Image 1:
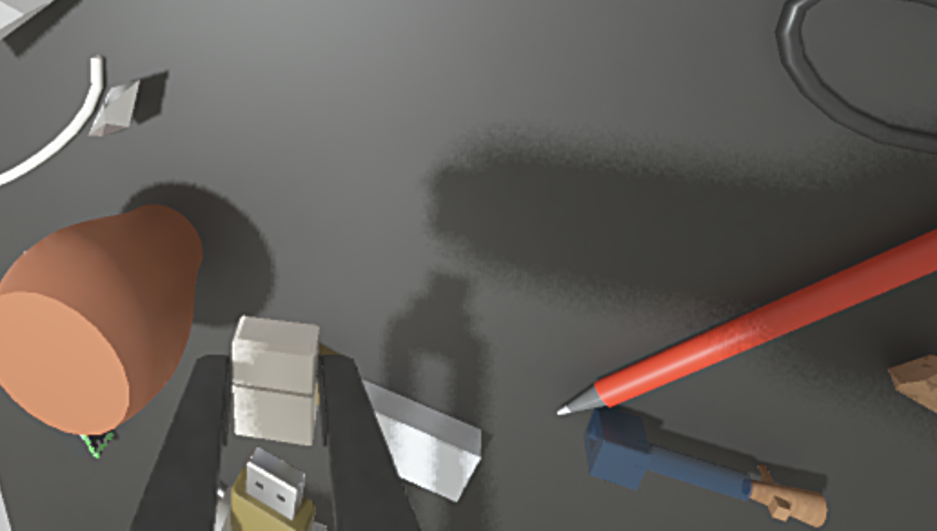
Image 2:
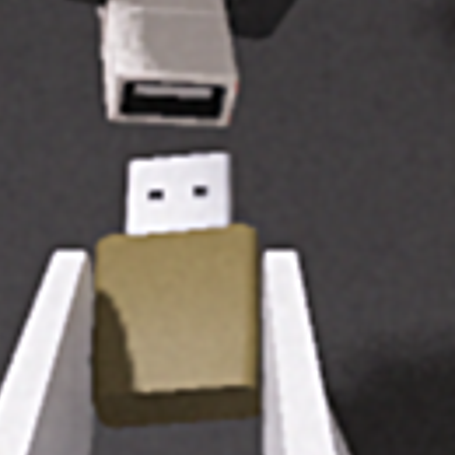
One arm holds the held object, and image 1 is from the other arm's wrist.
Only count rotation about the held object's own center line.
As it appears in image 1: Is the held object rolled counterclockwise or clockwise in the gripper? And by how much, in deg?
8 degrees clockwise
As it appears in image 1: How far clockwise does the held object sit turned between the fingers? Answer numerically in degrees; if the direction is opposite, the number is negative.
8
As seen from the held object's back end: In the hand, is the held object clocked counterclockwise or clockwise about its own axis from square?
counterclockwise
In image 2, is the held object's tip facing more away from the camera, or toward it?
away
